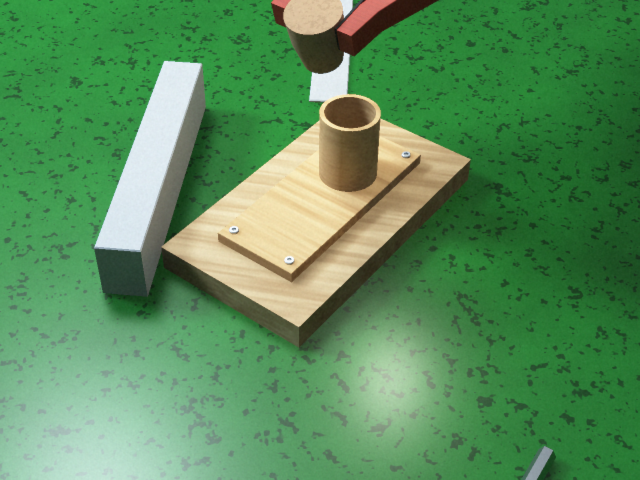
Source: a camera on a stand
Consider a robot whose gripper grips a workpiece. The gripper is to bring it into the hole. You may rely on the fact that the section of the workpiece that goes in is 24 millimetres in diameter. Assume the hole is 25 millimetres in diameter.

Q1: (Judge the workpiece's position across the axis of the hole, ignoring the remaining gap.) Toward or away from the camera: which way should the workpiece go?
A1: Away from the camera
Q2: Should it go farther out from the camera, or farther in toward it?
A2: Farther out from the camera, 13 mm.
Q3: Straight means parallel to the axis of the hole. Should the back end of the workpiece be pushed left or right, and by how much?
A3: Right, 9°
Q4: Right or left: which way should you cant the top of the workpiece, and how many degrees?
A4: Right, 9 degrees
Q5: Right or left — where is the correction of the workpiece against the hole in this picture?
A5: Right
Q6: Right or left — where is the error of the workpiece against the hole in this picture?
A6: Left
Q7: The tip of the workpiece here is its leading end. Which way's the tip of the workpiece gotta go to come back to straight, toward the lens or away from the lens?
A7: Toward
